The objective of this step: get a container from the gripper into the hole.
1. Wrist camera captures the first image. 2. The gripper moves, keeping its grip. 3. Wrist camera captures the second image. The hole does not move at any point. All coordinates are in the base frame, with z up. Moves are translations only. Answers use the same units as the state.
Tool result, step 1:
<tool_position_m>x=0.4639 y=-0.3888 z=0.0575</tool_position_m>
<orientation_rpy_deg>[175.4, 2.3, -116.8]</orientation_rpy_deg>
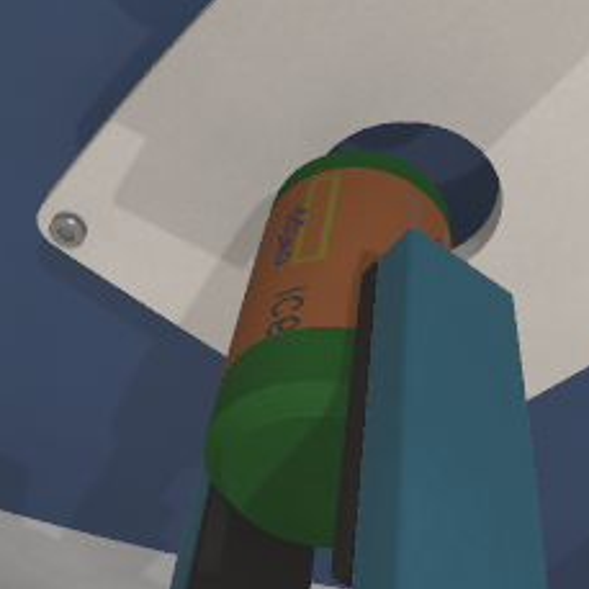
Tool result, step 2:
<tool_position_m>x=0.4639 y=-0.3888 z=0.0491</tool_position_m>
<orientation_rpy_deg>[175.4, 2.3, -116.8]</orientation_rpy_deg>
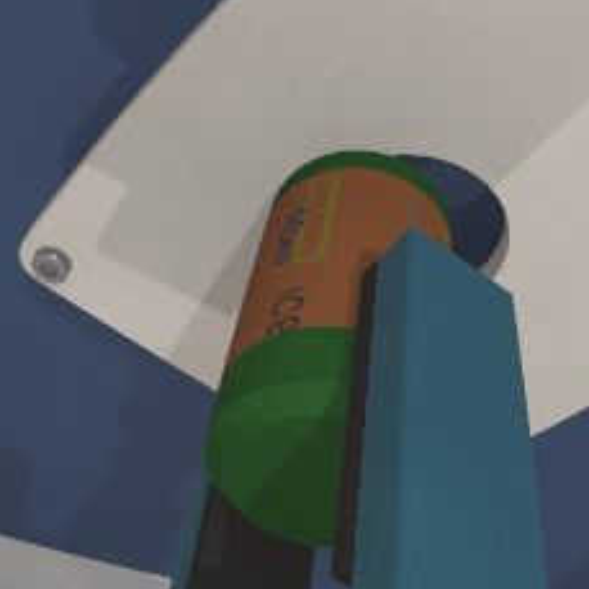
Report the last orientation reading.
[175.4, 2.3, -116.8]
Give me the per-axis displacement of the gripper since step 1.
x=0.0000 y=0.0000 z=-0.0084
